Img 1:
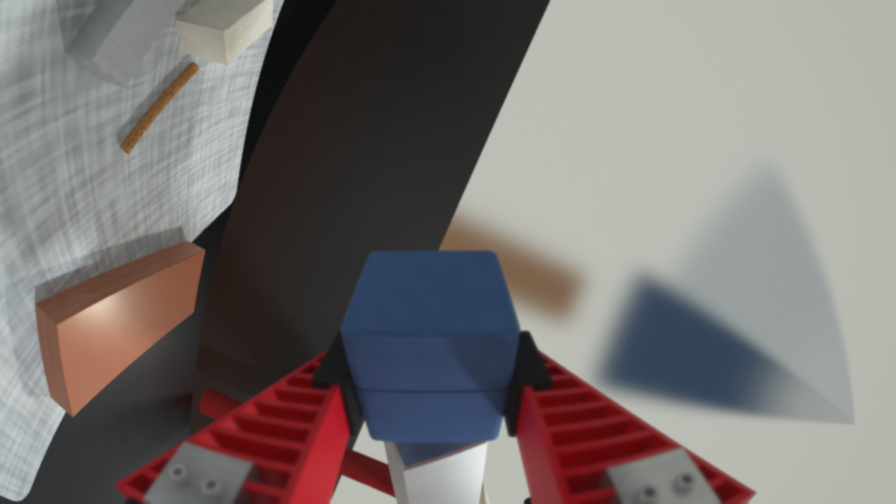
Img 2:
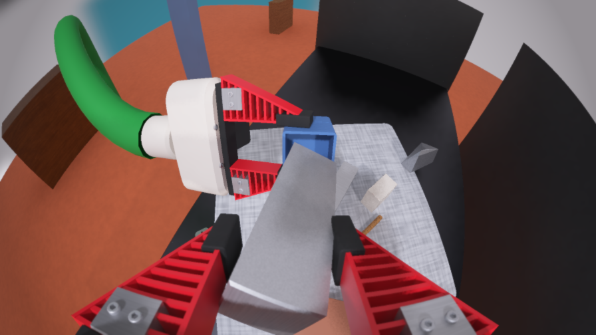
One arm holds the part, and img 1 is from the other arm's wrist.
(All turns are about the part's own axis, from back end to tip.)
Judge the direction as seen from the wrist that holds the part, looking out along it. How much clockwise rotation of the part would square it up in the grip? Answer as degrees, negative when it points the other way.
-23.2
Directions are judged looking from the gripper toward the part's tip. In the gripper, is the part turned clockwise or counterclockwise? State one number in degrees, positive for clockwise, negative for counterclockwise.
+23.2
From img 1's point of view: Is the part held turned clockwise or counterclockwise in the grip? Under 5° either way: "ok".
Counterclockwise
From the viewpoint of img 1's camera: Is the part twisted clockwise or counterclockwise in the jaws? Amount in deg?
Counterclockwise, 23.2°
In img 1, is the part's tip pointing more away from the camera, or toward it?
Toward
